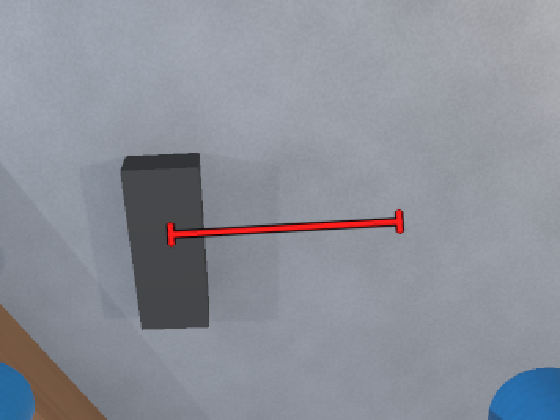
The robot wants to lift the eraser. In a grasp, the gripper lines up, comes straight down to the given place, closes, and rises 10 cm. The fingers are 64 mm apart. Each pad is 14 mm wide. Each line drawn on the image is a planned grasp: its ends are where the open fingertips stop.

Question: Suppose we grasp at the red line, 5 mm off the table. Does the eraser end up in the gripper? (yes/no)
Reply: no
